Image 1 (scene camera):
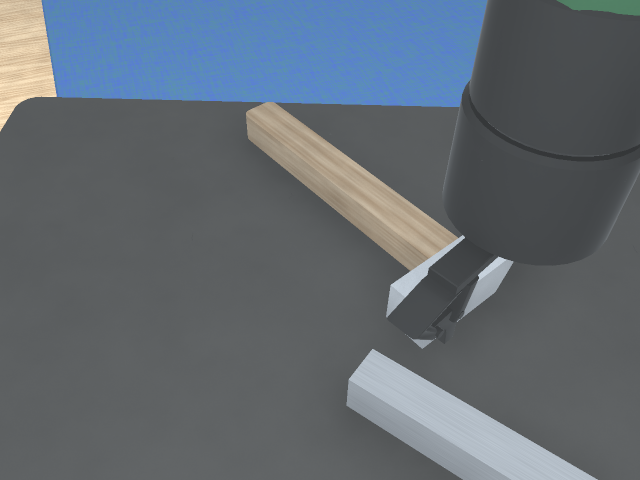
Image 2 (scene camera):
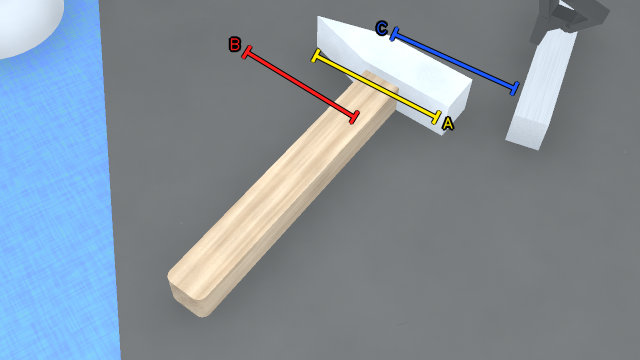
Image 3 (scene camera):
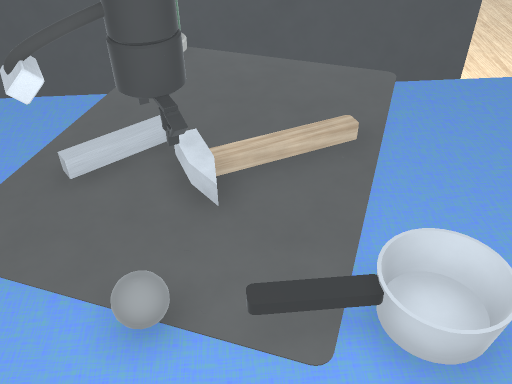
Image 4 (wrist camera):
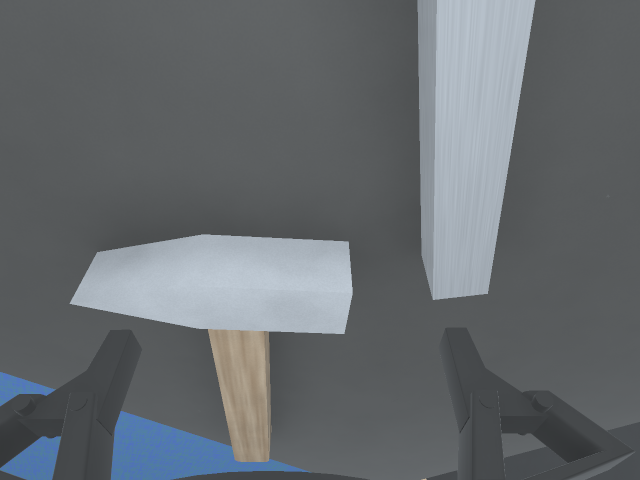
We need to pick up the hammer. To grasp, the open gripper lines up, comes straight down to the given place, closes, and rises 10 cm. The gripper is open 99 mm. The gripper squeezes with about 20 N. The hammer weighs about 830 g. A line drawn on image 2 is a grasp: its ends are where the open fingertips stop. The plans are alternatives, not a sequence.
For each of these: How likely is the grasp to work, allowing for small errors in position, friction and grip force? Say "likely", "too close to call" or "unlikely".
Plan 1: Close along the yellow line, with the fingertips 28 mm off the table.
unlikely
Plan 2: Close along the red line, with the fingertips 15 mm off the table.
unlikely
